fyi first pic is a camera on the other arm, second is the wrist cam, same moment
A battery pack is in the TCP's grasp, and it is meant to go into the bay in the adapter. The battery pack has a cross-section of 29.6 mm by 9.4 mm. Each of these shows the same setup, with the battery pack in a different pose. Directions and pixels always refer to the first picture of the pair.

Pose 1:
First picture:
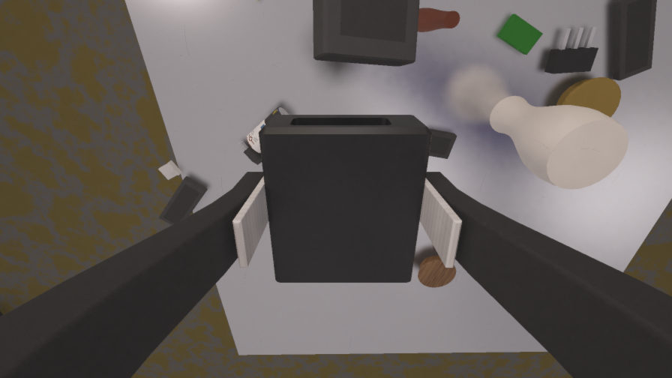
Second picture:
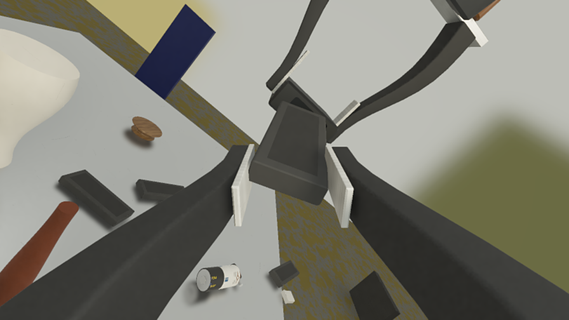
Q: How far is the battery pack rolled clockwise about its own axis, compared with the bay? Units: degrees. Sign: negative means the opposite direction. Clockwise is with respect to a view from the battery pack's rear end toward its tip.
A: -22.6

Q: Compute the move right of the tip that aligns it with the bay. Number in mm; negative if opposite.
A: -7

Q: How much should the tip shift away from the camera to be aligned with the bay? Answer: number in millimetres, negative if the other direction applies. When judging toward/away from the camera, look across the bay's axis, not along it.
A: 0
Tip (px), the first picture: (365, 61)
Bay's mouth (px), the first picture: (340, 121)
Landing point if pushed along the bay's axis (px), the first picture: (363, 121)

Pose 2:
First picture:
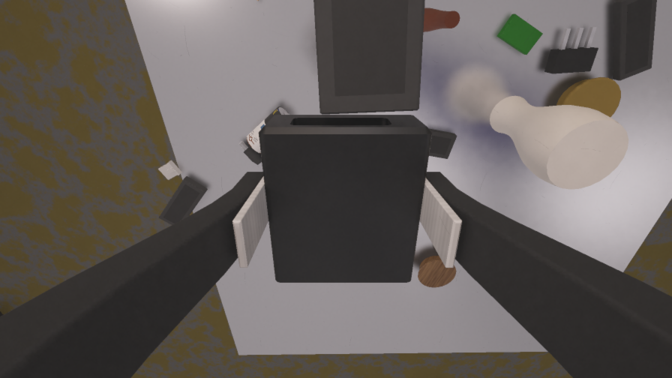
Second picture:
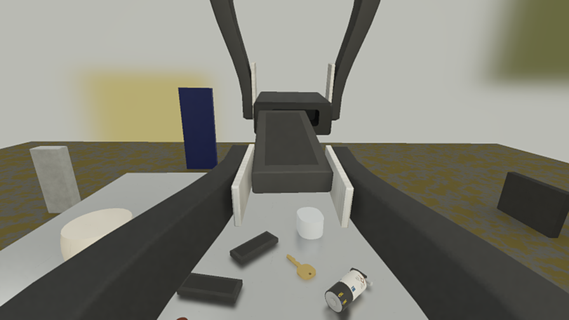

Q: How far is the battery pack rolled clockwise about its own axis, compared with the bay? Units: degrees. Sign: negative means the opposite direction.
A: 0.0

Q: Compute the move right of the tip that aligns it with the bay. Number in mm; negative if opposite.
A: -9

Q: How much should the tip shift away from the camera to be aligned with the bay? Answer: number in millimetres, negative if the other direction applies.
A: 0

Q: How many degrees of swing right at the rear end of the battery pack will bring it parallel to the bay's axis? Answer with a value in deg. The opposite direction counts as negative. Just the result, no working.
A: 2.6
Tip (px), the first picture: (368, 111)
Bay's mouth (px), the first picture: (340, 121)
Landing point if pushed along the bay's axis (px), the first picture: (367, 121)

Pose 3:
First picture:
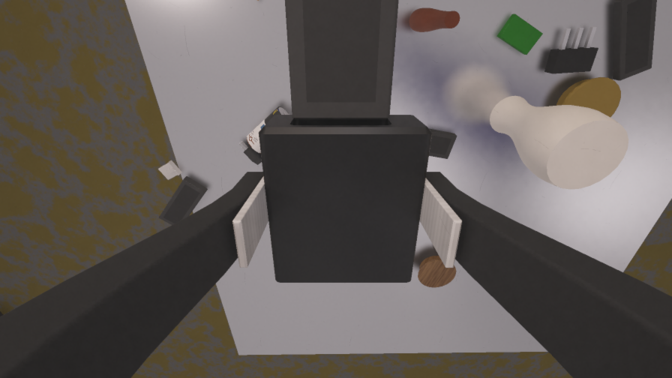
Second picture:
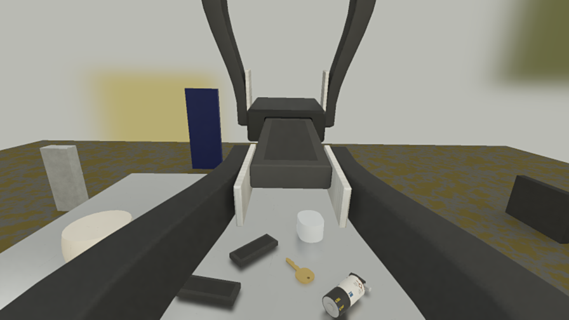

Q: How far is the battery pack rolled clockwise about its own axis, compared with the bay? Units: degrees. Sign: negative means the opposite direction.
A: 0.0

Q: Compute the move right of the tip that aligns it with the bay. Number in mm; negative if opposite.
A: 0

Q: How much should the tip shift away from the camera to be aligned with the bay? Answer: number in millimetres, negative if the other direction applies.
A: 0

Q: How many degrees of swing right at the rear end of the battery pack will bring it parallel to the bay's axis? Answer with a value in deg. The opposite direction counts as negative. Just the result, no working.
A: 0.0
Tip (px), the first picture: (340, 116)
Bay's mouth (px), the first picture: (340, 121)
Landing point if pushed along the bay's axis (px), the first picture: (340, 121)

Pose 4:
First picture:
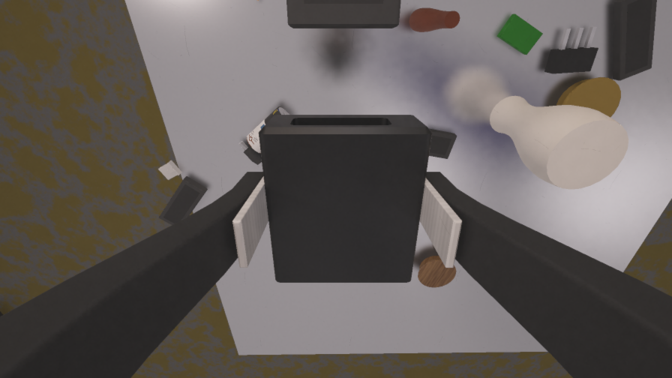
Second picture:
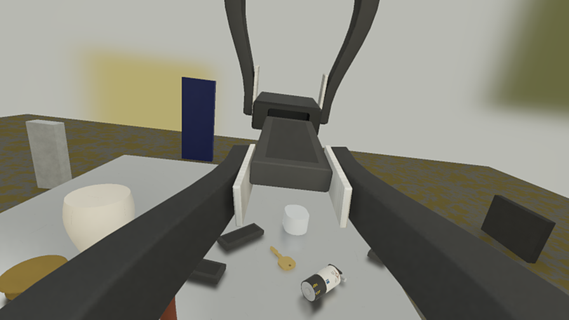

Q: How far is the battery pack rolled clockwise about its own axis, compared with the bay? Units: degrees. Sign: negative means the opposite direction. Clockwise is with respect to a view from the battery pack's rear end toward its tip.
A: 0.0

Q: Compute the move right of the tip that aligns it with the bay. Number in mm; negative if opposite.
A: -1

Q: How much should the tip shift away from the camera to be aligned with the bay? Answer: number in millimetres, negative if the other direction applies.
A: 1

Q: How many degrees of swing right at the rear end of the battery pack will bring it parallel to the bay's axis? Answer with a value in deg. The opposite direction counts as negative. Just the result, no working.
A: 0.0
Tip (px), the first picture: (343, 27)
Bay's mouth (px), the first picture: (340, 121)
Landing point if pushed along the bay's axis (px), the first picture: (342, 121)

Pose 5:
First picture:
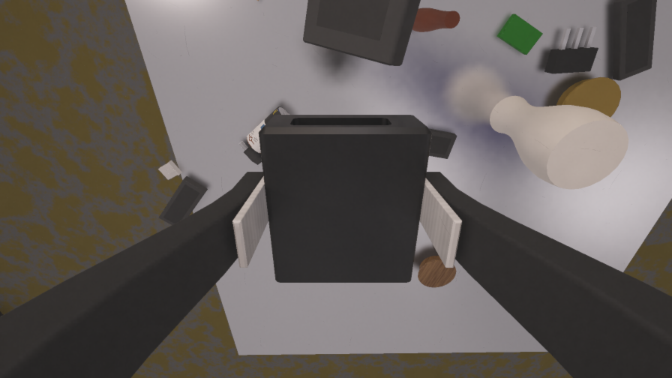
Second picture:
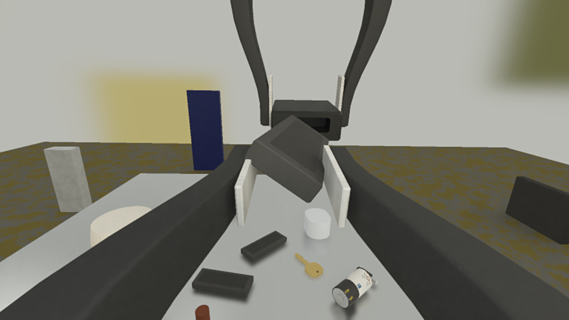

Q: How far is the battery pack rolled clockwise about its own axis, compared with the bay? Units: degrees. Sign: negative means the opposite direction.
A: 31.4

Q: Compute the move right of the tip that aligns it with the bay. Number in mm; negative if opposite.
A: -3

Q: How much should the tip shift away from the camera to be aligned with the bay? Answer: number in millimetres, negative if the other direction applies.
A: -1

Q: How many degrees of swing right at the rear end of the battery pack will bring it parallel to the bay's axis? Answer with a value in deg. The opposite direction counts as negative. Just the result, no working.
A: -11.6
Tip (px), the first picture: (350, 53)
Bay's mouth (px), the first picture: (340, 121)
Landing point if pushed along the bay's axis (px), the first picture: (349, 120)
